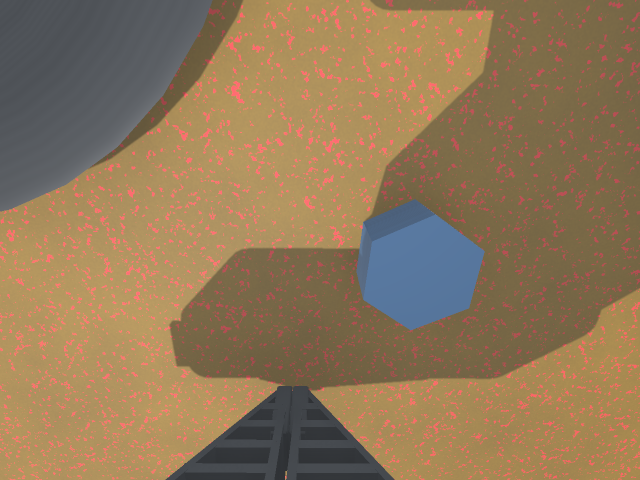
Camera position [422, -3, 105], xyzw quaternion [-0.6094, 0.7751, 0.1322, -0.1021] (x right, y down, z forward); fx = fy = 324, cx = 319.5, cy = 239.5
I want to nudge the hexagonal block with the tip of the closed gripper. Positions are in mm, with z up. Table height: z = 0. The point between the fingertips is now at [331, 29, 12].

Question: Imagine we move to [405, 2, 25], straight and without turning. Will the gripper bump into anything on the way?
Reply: No.
